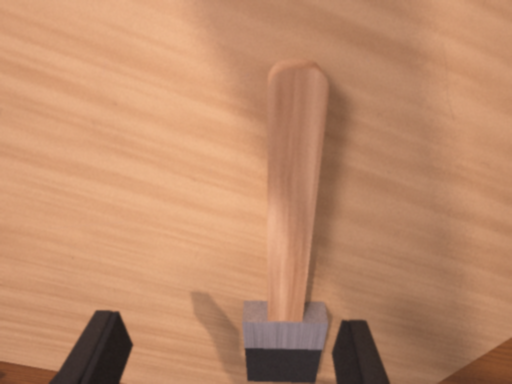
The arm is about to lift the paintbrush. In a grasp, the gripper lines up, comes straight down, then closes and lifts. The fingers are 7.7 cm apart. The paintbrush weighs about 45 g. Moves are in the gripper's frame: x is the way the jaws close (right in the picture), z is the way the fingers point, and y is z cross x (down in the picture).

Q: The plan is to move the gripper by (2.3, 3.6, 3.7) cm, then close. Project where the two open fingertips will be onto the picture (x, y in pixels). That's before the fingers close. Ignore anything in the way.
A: (211, 301) and (355, 307)

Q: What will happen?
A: It's held firmly, and lifts cleanly.
